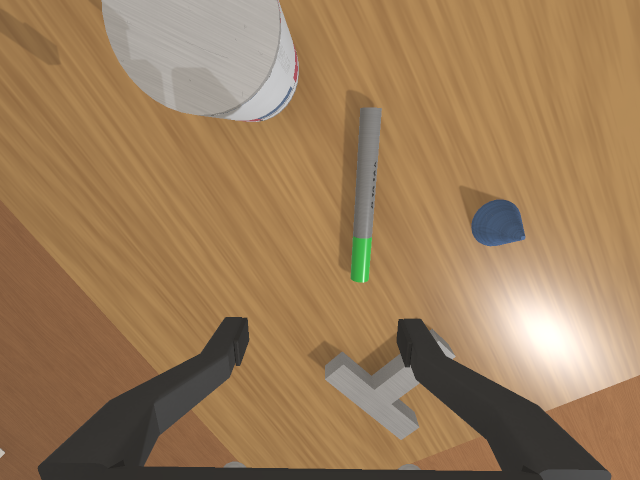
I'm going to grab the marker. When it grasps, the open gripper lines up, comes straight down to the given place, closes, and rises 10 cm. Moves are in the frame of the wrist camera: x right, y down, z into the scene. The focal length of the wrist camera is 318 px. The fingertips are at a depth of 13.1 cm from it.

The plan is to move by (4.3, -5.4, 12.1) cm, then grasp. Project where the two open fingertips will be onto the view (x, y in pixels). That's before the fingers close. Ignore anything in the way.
(337, 218) and (414, 218)

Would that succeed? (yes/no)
no

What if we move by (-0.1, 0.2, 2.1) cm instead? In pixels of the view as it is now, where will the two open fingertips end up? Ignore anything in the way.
(257, 320) and (384, 321)
